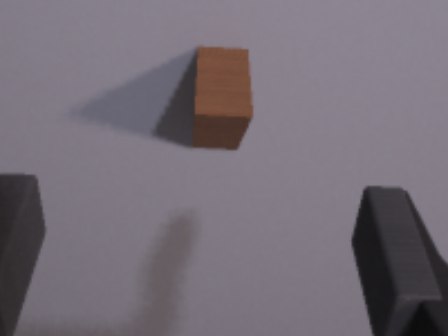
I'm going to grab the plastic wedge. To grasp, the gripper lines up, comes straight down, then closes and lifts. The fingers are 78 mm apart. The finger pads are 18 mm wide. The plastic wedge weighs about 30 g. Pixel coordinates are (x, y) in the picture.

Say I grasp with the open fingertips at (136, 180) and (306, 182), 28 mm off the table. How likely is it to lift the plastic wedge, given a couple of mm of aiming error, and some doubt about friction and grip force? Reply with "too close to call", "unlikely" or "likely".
unlikely
